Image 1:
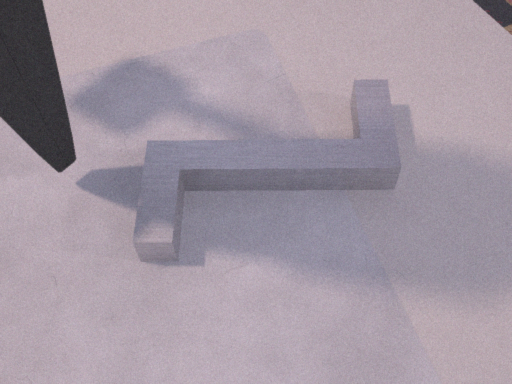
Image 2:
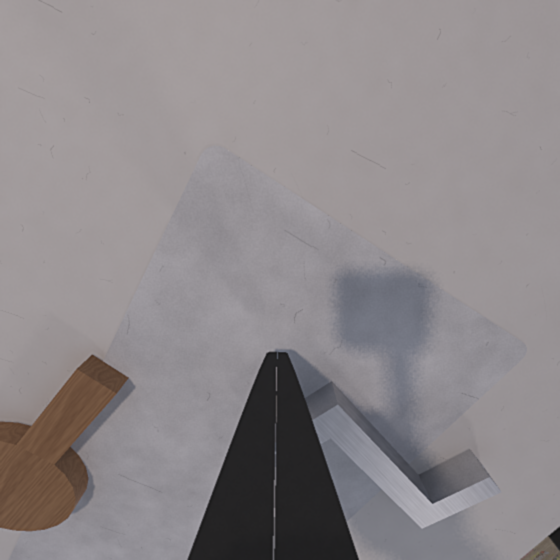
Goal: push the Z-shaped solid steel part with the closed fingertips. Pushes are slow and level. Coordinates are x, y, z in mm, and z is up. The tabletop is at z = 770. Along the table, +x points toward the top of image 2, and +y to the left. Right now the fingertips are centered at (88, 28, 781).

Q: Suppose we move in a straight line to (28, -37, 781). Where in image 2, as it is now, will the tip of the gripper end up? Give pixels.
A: (379, 434)

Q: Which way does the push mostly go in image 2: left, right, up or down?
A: right

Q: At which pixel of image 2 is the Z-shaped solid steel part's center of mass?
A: (379, 458)

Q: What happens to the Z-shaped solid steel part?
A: It slides, and turns clockwise by about 5° (seen from above).

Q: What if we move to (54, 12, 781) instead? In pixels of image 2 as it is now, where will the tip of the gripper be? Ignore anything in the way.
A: (303, 401)

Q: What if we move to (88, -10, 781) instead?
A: (343, 354)

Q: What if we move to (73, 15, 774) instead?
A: (298, 369)
